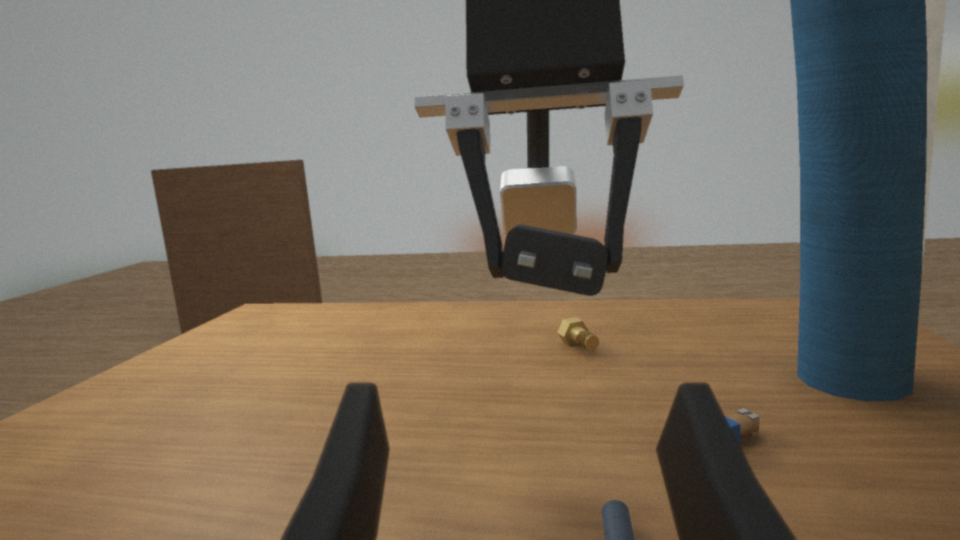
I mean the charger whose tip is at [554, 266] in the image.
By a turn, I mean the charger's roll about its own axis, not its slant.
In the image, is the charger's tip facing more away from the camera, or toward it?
Toward
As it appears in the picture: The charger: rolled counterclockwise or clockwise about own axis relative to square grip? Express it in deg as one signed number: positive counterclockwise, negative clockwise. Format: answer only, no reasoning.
-14
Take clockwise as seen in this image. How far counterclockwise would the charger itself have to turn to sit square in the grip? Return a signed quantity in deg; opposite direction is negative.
14
